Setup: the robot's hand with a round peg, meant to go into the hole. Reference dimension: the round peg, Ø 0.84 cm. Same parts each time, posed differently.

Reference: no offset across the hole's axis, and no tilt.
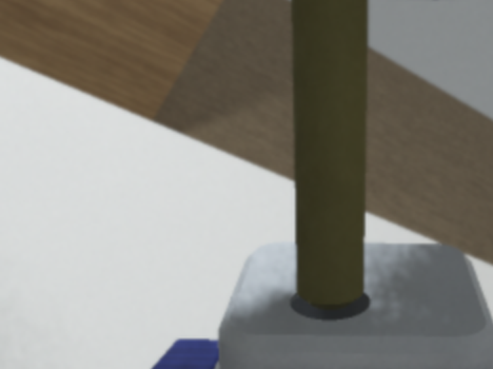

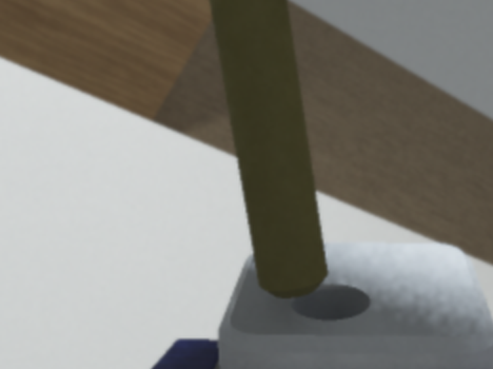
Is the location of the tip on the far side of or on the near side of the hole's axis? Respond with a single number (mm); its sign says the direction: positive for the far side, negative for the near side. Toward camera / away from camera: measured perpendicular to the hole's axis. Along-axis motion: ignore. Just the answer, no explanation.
-2.3

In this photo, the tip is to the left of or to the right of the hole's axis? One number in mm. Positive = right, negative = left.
-4.2

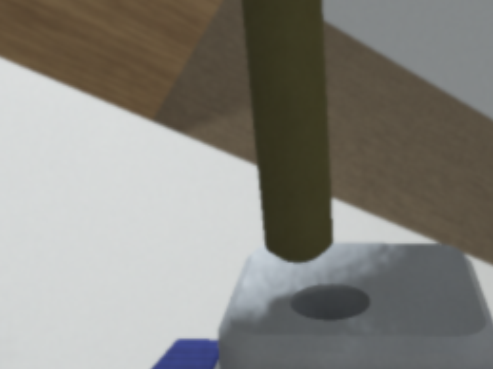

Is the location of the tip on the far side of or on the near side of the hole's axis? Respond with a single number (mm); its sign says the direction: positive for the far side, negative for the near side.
1.0

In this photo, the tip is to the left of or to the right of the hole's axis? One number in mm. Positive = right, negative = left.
-3.7

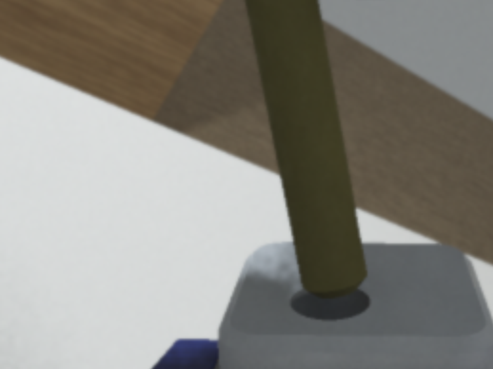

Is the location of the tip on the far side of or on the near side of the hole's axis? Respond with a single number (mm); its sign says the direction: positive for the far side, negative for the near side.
1.5

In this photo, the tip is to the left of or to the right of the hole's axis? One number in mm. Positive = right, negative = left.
0.8

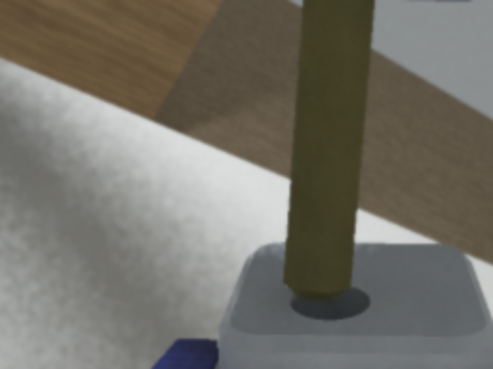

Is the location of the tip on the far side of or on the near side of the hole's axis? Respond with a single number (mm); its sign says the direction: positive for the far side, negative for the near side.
-0.3

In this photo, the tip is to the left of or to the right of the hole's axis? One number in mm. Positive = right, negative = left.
-1.7

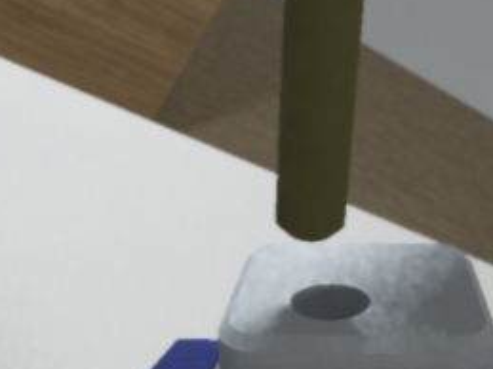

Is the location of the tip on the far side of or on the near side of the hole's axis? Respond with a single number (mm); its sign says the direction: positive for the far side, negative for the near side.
-0.2

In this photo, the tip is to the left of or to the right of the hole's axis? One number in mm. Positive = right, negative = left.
-2.5

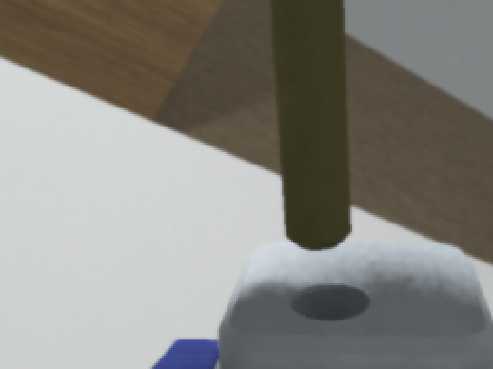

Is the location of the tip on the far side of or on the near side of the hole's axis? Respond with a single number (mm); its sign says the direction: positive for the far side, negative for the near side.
3.1

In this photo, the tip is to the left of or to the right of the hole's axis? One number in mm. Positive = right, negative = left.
-1.4

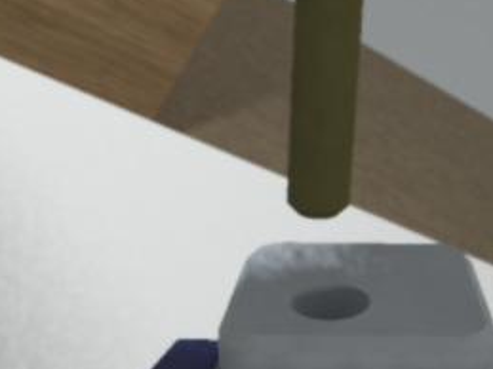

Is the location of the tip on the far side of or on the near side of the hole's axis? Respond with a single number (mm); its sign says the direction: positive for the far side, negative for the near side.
9.5

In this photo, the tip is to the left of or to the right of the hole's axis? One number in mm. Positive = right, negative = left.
-1.6
